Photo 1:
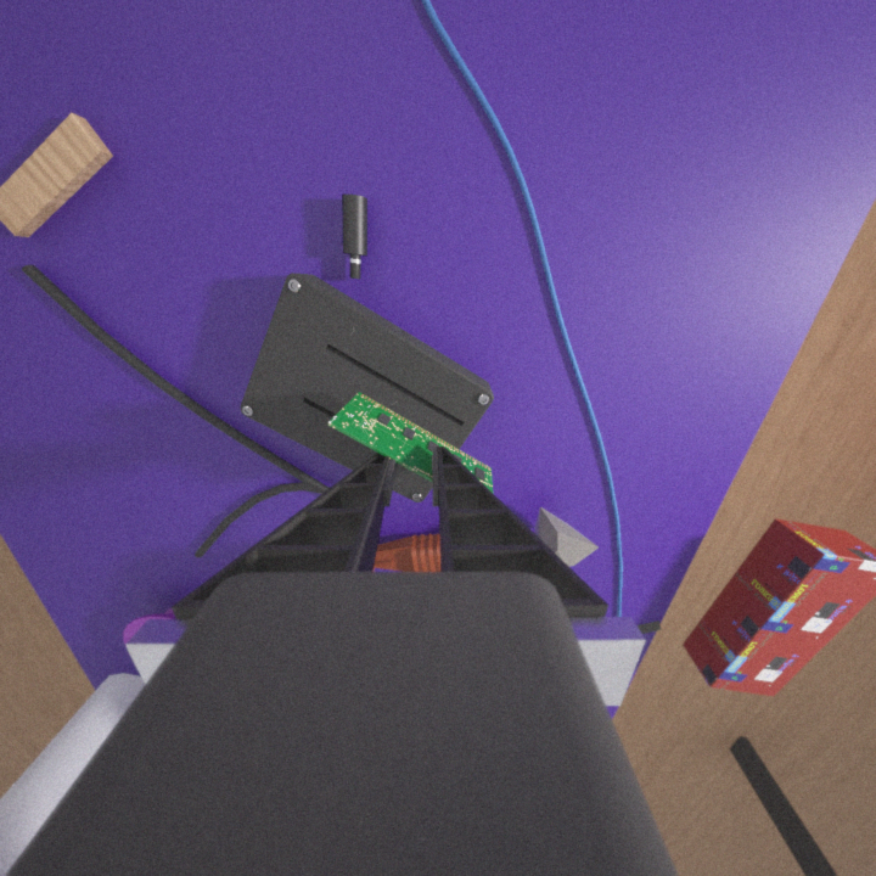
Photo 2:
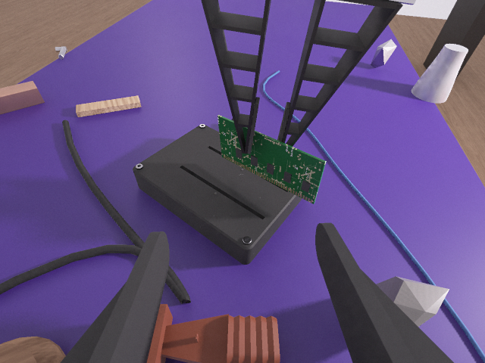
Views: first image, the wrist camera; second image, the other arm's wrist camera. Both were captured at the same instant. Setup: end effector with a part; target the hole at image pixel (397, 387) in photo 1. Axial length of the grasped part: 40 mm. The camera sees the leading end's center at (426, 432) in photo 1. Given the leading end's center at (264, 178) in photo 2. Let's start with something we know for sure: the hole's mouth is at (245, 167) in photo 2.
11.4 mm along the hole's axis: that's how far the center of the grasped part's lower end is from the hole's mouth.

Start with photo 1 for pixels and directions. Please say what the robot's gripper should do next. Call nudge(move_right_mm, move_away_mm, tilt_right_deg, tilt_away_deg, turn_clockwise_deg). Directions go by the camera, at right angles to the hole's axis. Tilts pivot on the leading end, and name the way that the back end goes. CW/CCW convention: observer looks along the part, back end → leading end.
nudge(-22.2, -15.6, 3, -3, 0)
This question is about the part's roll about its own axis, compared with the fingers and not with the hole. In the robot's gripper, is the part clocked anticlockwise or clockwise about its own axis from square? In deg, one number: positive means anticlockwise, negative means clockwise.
-29
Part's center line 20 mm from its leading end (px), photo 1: (421, 449)
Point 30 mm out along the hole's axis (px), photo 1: (388, 404)
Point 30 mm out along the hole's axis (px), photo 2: (247, 138)
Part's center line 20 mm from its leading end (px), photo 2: (265, 158)
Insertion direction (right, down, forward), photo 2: [-0.05, 0.69, 0.73]
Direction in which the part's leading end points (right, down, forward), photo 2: [0.03, 0.67, 0.74]
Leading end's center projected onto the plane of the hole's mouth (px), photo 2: (262, 188)
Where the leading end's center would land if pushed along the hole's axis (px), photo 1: (428, 424)
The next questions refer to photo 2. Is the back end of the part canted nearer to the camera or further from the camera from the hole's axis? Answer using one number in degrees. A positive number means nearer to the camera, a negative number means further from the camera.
+2
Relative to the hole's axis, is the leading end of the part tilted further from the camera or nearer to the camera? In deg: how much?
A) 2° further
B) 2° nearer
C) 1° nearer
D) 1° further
A
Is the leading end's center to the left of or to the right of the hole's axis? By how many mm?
16 mm right
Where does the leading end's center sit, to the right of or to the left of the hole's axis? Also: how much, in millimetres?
16 mm right
